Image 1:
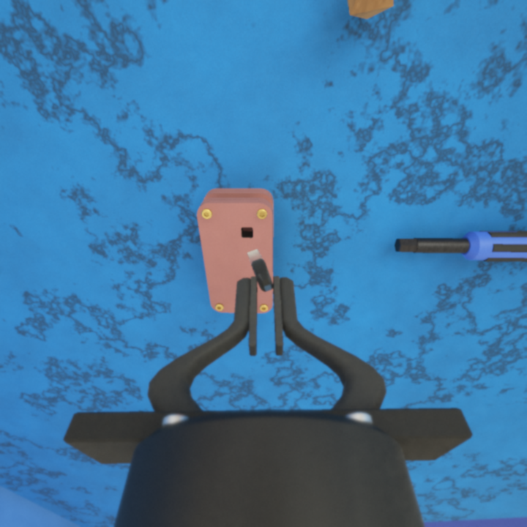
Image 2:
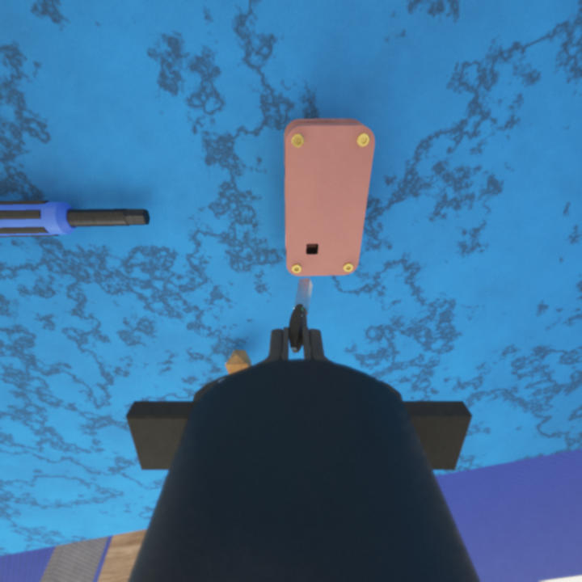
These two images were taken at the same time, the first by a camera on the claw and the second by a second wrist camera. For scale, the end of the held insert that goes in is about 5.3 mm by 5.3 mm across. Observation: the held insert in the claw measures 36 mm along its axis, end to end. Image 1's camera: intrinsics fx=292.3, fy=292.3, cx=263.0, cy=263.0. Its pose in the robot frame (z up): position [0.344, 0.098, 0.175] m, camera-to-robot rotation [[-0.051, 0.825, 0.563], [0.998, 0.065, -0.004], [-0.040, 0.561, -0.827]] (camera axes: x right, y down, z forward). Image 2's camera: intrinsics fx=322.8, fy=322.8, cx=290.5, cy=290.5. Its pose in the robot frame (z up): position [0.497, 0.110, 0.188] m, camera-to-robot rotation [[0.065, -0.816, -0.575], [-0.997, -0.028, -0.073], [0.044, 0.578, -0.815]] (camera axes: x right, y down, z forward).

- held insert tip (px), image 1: (254, 256)
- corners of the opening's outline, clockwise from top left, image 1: (241, 227), (252, 227), (252, 237), (241, 237)
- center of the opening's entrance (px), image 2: (312, 249)
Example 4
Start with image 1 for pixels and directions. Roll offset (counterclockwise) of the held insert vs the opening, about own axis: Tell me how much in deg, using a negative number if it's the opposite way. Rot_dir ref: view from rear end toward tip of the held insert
17
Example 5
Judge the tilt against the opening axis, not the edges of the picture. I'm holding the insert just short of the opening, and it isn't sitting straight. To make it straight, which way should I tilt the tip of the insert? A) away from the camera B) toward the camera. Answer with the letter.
B
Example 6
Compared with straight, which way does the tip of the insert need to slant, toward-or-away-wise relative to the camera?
Toward the camera
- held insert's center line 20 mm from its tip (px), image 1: (260, 270)
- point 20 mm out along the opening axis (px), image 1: (243, 252)
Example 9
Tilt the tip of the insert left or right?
Right
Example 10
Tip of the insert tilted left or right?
Left
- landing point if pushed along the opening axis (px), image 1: (257, 228)
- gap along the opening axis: 26.9 mm
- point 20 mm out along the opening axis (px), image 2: (316, 268)
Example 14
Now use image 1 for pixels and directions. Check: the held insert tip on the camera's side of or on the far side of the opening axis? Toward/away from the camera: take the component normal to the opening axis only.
camera's side
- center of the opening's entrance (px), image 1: (247, 232)
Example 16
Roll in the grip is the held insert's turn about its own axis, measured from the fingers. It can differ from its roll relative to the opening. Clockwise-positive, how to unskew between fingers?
+18°
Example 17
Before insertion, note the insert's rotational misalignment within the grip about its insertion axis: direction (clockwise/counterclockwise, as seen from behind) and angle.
Counterclockwise, 18°
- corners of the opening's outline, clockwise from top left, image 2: (306, 244), (318, 243), (317, 254), (306, 254)
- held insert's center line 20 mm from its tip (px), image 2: (299, 317)
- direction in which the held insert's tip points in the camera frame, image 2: [0.15, -0.78, 0.61]
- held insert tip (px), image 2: (305, 281)
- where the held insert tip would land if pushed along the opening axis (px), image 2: (301, 253)
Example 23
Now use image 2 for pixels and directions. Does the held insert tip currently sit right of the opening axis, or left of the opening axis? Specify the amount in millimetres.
5.9 mm left
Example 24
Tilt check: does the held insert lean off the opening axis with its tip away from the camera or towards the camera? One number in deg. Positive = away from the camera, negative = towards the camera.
-14
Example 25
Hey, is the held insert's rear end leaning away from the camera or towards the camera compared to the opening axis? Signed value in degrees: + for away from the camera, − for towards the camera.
14
